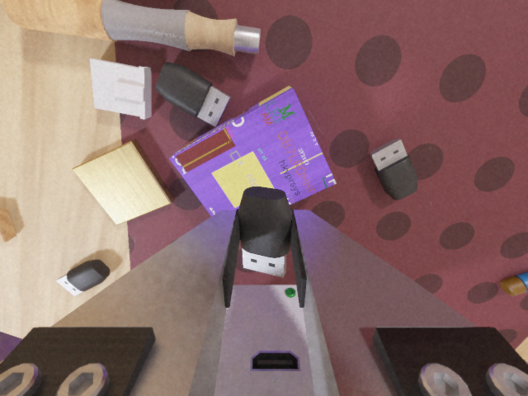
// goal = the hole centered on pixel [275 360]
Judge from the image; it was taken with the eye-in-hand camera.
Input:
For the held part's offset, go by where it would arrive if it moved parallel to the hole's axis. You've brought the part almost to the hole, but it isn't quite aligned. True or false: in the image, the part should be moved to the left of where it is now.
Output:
False

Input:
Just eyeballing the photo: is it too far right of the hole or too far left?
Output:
It's too far left.

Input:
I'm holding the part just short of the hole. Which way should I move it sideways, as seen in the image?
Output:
Right.

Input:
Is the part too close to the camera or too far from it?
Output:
Too far

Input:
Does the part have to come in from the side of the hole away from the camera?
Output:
Yes

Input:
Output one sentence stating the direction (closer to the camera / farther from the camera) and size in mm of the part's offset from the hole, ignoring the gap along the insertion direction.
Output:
The part is 14.7 mm farther from the camera.

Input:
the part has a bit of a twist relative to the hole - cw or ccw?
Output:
cw
